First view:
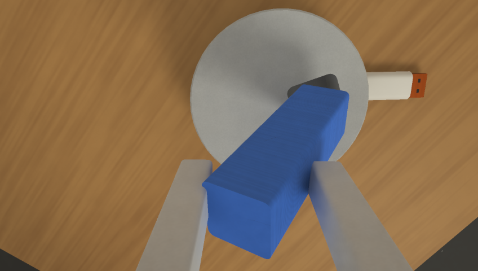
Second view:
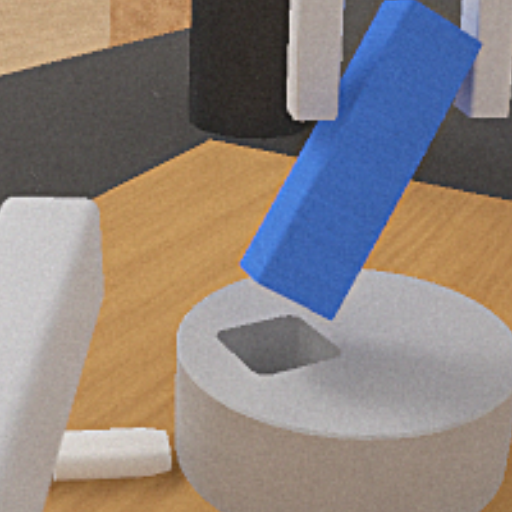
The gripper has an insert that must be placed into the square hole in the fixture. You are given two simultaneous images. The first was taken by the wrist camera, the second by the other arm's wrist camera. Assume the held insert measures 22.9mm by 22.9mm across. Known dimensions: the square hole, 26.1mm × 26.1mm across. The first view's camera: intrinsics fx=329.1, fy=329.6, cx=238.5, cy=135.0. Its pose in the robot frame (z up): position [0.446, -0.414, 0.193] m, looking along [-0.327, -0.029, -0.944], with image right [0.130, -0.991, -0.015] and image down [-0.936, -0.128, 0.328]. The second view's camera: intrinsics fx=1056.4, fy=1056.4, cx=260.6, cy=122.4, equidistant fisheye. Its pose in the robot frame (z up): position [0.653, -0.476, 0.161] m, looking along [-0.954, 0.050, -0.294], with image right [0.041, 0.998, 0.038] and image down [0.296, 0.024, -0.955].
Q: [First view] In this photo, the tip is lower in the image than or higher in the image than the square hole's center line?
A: Higher

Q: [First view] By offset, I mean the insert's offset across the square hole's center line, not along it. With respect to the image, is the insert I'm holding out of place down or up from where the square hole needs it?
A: up

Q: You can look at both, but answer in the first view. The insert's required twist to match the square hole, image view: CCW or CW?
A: CCW

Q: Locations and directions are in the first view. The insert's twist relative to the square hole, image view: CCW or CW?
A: CW

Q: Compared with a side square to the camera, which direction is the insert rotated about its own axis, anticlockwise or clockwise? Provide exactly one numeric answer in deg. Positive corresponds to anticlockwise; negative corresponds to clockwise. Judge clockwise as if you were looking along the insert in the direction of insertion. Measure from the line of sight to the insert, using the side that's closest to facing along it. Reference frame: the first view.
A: 28.5

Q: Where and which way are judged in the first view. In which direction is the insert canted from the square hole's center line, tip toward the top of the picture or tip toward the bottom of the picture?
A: Up

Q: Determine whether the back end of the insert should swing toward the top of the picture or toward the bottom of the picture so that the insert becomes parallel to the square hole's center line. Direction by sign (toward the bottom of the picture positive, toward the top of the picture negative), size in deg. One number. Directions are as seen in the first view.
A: -12.1

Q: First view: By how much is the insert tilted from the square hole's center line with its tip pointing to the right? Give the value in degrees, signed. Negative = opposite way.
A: 29.7

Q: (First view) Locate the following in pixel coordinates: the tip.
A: (322, 110)

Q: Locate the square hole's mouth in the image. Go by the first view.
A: (316, 104)

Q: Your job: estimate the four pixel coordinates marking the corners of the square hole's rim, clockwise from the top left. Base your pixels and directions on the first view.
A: (285, 89), (335, 71), (347, 118), (299, 134)

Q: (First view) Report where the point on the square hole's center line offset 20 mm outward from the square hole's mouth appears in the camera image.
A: (326, 114)

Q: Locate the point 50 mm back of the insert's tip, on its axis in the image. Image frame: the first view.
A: (277, 167)

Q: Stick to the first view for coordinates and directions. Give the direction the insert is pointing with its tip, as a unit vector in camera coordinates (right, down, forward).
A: [0.51, -0.47, 0.72]

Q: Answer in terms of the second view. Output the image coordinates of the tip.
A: (284, 292)

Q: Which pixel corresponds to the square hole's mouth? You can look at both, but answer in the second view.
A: (278, 343)

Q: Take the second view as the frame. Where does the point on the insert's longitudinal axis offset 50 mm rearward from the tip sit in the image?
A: (379, 120)

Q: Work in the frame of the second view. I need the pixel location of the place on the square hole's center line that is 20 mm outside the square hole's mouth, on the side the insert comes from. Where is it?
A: (281, 275)

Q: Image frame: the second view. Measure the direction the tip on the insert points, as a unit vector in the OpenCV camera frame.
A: [-0.48, 0.87, -0.04]

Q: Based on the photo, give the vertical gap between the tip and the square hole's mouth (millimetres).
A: 15.6 mm

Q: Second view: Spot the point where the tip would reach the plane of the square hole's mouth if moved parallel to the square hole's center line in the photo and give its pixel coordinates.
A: (281, 345)

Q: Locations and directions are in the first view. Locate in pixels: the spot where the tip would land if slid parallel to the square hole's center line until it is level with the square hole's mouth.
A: (315, 102)
